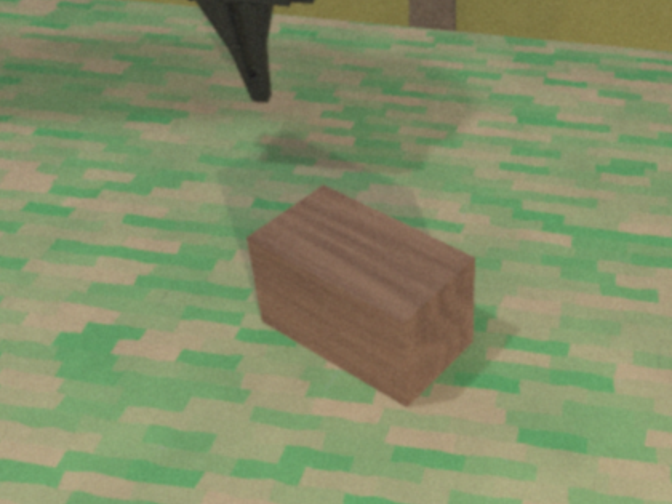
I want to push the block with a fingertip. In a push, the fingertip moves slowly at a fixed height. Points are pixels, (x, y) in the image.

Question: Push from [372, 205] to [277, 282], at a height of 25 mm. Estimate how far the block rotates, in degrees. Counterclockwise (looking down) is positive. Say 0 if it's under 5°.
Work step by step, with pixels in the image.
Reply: In the image, it goes mostly left.
The center of mass is at [363, 291]. Projected to the push's height, it's at [363, 297].
The push's line passes above the center of mass.
Pushing left, above the center of mass, turns it counterclockwise.
Answer: 47
